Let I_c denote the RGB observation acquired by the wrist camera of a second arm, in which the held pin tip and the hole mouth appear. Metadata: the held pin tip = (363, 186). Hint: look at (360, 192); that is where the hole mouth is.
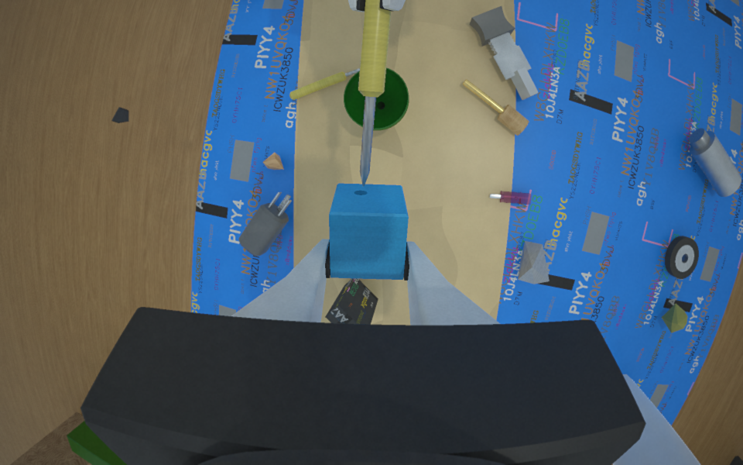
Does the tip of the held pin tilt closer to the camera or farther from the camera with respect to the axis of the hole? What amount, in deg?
3° closer
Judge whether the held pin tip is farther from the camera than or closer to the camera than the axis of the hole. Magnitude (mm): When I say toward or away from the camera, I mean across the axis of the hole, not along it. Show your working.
Tip at (363, 186), hole at (360, 192)
Gap along the axis ≈ 2.3 mm
Pushed straight in, it lands at (363, 191)
Its miss has a component of 0.9 px farther from the camera
Scale that way ≈ 0.94 px/mm
Offset = 0.9 / 0.94 = 1.0 mm
So: 1.0 mm farther
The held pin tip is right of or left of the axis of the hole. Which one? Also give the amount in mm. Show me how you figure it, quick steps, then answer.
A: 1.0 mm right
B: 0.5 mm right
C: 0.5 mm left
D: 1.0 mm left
Tip at (363, 186), hole at (360, 192)
Gap along the axis ≈ 2.3 mm
Pushed straight in, it lands at (363, 191)
Its miss has a component of 2.7 px right
Scale that way ≈ 2.65 px/mm
Offset = 2.7 / 2.65 = 1.0 mm
So: A
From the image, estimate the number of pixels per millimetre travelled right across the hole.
2.7
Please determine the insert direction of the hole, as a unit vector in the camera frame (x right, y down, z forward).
[-0.03, 0.89, 0.45]
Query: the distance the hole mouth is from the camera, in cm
13.9 cm
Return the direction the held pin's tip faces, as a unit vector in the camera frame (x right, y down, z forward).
[-0.08, 0.91, 0.40]
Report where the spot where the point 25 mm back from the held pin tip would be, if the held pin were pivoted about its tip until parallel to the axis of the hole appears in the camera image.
(365, 120)
